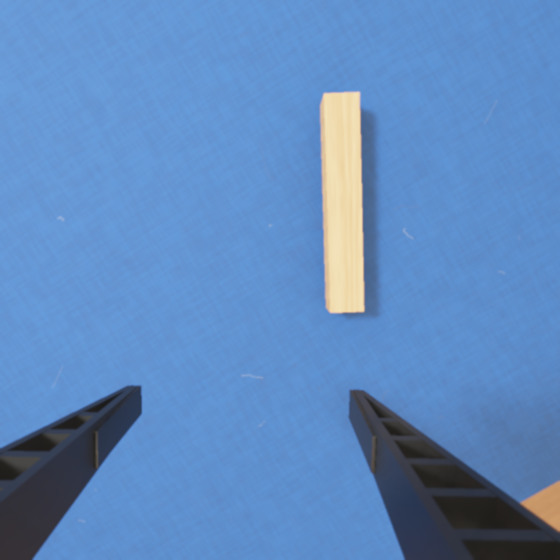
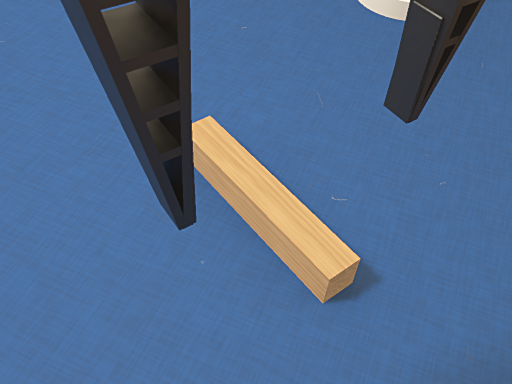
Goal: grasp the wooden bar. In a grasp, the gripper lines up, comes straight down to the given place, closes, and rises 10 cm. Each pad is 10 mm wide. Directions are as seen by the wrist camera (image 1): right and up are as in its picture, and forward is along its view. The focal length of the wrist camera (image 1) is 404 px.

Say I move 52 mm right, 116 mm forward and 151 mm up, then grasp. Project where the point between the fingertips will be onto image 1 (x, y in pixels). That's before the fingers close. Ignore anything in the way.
(344, 105)

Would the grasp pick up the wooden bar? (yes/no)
yes
